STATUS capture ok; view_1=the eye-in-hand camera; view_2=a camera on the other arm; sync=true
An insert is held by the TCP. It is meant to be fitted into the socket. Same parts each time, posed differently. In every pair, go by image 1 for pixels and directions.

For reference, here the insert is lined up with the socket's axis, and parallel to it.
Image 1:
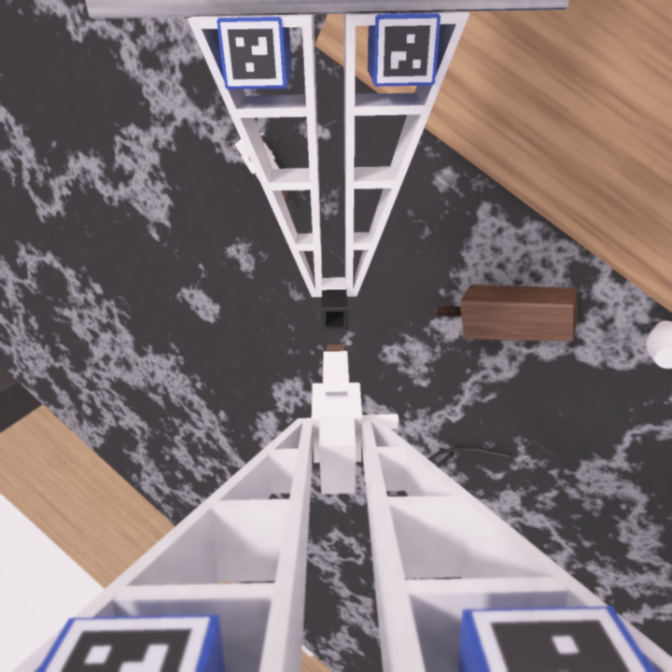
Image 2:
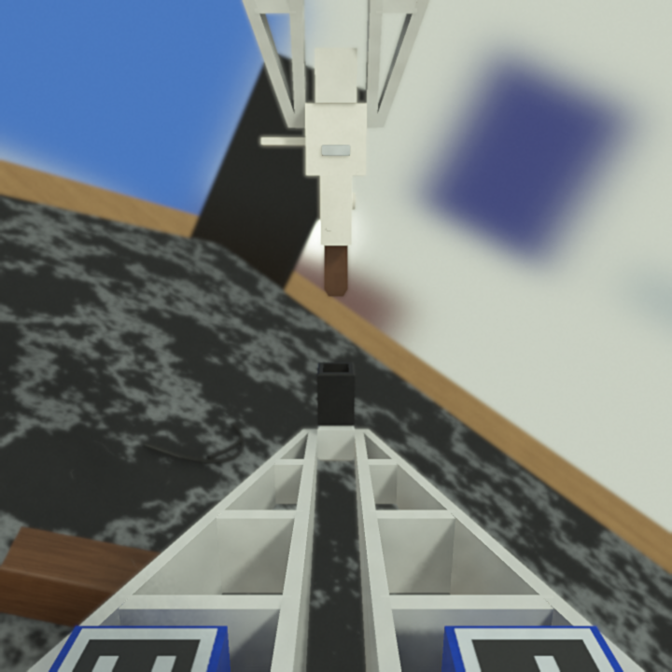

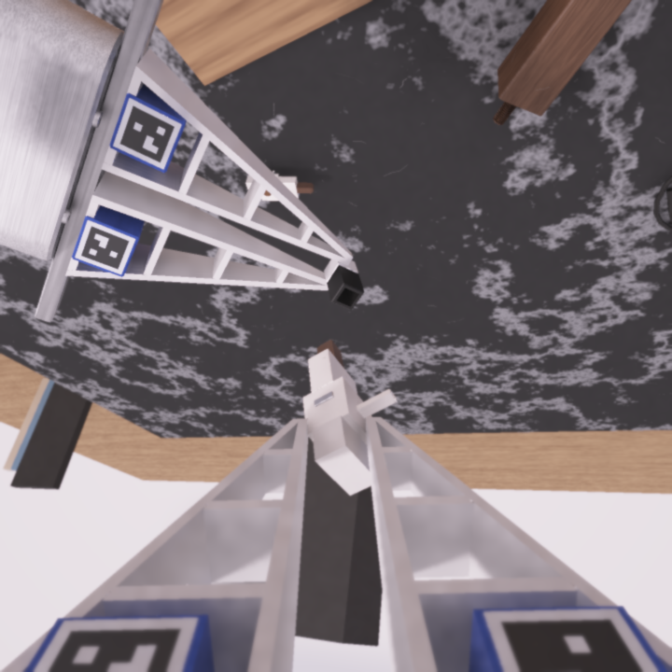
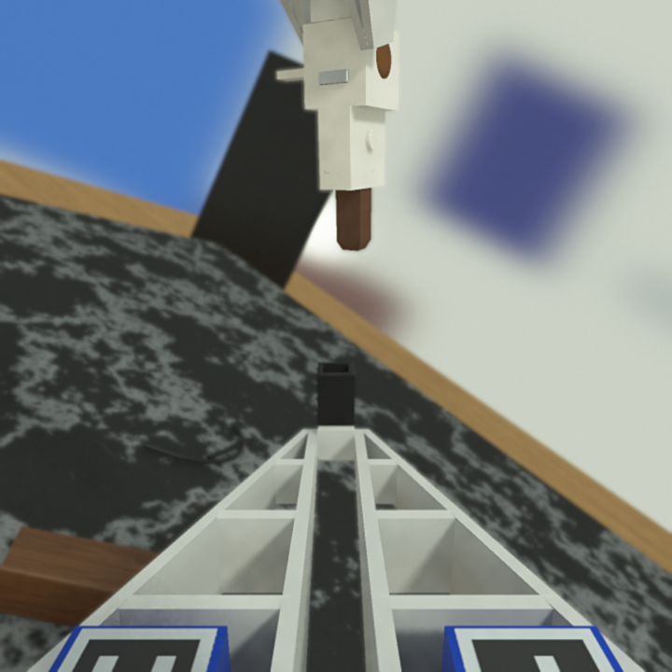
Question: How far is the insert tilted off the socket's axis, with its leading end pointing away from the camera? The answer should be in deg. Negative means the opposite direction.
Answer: 2

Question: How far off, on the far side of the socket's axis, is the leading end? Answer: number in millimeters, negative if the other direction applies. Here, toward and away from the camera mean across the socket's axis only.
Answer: -4.2

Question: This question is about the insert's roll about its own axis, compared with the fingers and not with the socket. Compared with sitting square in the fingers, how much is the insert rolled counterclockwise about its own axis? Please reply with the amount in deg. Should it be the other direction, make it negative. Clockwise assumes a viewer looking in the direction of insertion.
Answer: 30
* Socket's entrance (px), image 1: (347,297)
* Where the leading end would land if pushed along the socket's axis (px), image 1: (318,294)
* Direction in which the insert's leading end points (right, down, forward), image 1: [-0.10, -0.58, 0.81]

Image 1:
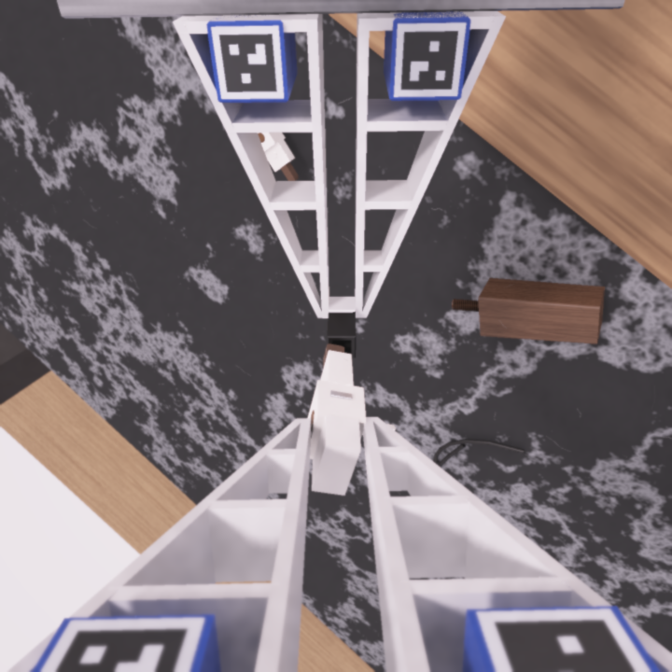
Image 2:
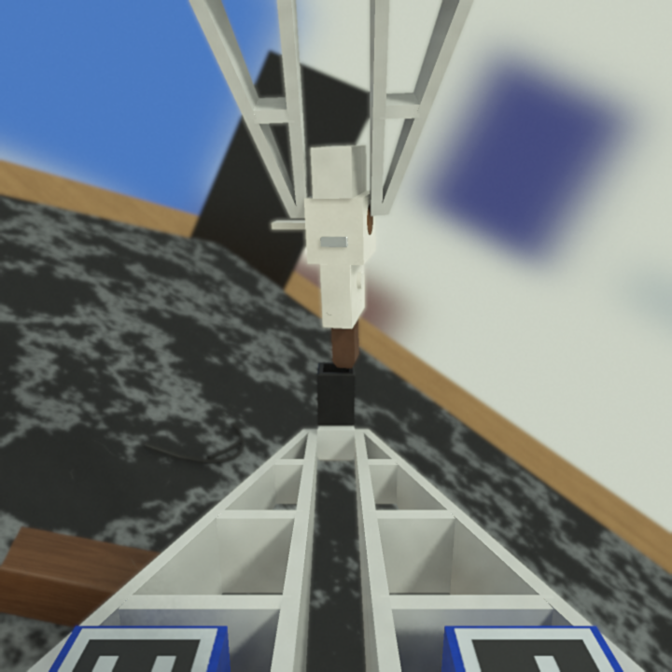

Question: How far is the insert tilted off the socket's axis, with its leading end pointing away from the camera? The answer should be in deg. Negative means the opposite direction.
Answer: 4

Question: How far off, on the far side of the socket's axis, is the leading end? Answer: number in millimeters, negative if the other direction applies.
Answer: 0.1

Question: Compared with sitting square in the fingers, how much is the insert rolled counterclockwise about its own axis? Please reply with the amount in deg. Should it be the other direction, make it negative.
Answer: -14
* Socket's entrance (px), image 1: (341,347)
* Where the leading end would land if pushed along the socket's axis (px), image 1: (333,347)
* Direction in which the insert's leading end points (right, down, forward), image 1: [-0.01, -0.55, 0.83]

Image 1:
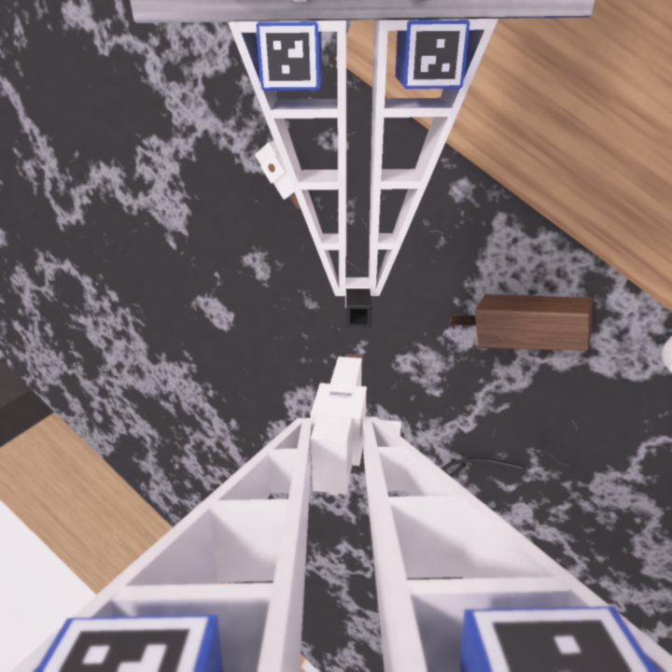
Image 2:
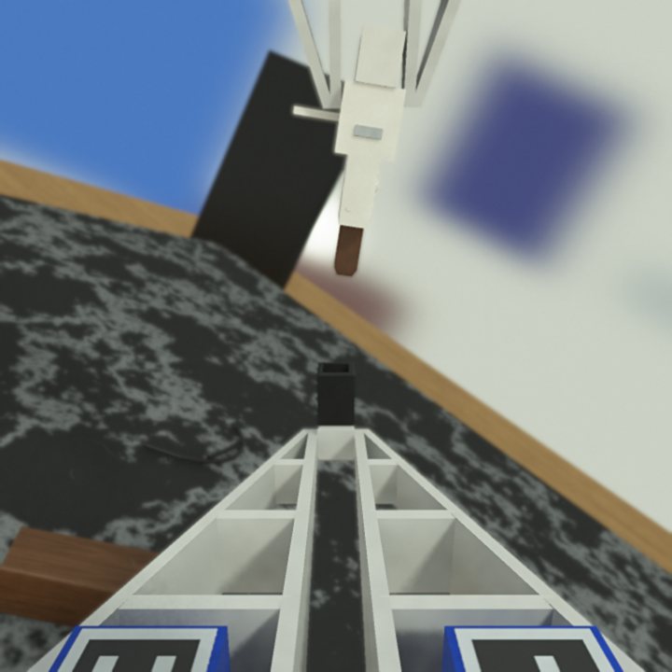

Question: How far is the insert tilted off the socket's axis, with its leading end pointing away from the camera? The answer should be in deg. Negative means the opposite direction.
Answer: 4

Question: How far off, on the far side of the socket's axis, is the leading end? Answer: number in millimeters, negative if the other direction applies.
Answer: 2.8

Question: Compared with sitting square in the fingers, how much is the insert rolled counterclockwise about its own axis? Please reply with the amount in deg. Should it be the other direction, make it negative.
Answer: 0
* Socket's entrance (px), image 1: (358,316)
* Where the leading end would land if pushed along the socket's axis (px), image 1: (353,323)
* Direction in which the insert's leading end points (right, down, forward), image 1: [0.15, -0.47, 0.87]
